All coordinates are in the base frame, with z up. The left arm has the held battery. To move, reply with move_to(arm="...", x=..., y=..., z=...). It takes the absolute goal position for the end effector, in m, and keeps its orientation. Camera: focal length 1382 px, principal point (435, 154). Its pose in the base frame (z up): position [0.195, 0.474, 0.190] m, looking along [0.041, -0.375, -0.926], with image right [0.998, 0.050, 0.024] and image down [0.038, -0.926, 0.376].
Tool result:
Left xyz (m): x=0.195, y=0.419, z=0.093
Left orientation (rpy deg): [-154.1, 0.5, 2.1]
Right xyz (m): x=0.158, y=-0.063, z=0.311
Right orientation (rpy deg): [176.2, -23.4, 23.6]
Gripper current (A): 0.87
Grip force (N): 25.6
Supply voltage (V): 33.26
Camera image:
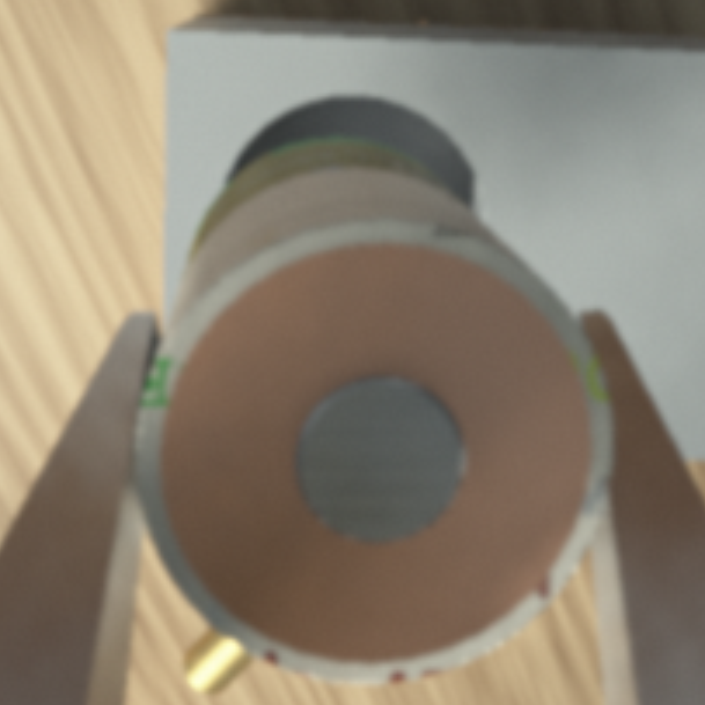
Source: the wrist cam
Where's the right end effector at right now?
x=0.158, y=-0.063, z=0.311

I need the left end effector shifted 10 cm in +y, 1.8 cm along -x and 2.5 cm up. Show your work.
Now at x=0.195, y=0.419, z=0.093
Move by x=-0.018, y=0.100, z=0.025
x: 0.195 - 0.018 = 0.177
y: 0.419 + 0.100 = 0.519
z: 0.093 + 0.025 = 0.118
So: move_to(arm="left", x=0.177, y=0.519, z=0.118)
